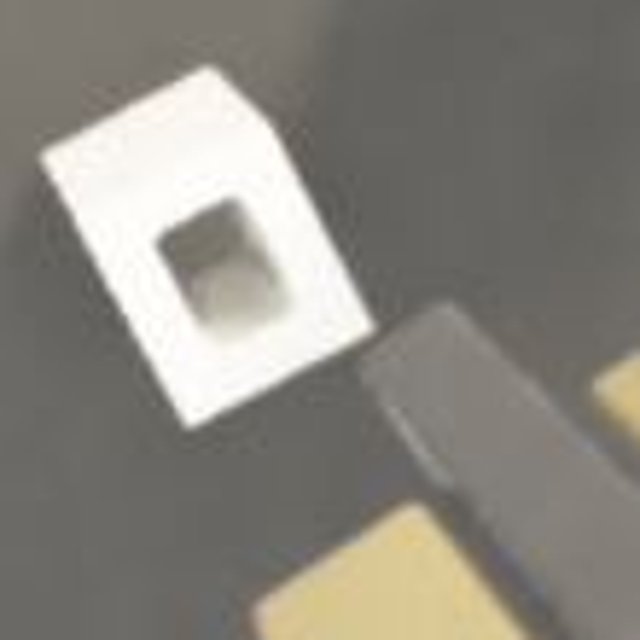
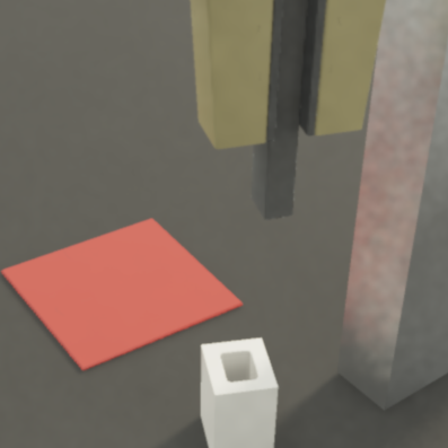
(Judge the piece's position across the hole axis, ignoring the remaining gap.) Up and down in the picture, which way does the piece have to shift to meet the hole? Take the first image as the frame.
Down

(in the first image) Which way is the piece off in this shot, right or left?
It's off to the right.

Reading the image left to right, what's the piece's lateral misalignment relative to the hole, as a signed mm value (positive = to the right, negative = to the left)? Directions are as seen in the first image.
+4.1 mm

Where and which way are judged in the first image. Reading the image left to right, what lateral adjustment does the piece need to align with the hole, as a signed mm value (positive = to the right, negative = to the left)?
-4.1 mm

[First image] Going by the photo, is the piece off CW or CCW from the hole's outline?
It's off 7° CCW.
